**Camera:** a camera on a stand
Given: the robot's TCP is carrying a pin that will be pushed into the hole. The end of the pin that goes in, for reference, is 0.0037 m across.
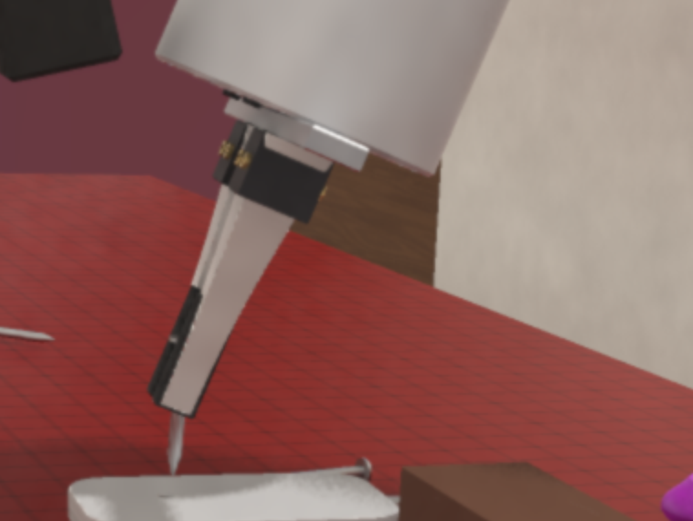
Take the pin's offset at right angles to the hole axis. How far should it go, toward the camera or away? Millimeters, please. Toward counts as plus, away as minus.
+7.2 mm
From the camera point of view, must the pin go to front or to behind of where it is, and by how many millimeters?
To front, 7.2 mm
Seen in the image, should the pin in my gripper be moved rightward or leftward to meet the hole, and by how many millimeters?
Leftward, 1.2 mm
